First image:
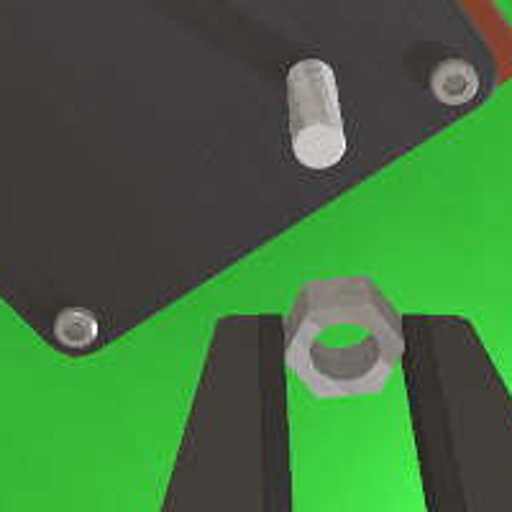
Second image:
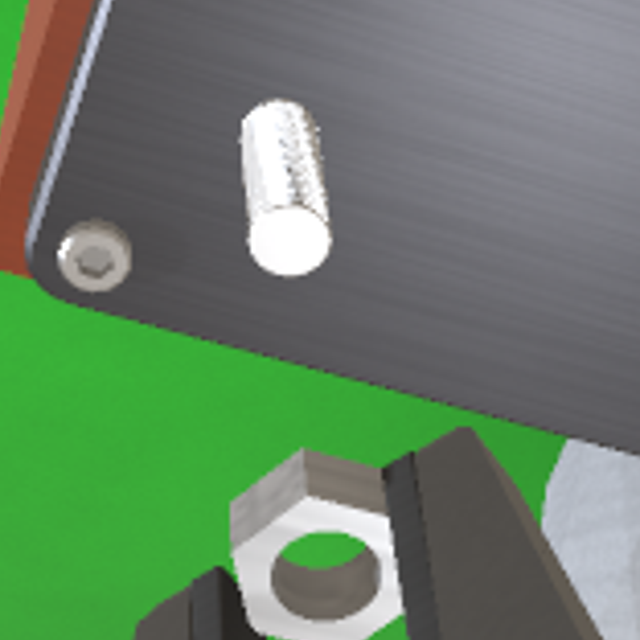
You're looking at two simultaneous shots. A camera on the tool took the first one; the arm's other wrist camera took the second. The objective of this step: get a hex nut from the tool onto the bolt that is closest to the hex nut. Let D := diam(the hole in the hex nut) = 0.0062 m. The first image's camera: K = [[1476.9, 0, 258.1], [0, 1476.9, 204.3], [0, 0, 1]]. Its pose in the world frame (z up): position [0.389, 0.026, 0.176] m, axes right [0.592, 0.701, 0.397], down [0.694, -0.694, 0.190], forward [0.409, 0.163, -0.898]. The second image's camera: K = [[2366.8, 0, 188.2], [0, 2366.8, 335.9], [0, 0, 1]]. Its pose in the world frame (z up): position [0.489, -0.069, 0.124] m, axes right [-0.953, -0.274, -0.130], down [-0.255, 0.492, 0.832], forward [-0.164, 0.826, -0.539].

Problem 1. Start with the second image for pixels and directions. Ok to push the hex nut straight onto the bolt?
Yes. It's lined up and straight, so guide it straight on.
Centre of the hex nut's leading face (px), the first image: (340, 320)
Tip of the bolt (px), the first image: (318, 146)
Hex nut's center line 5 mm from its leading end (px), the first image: (344, 351)
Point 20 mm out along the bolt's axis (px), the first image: (330, 238)
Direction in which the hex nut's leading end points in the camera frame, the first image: [-0.03, -0.49, 0.87]
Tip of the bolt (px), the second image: (290, 241)
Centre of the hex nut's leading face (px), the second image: (320, 524)
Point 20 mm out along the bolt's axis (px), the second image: (306, 391)
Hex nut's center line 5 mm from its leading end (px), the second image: (326, 575)
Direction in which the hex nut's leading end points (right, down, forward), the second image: [-0.01, -0.51, 0.86]
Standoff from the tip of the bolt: 34.6 mm
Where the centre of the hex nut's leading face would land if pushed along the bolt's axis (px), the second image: (290, 241)
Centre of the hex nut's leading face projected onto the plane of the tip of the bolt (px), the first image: (318, 147)
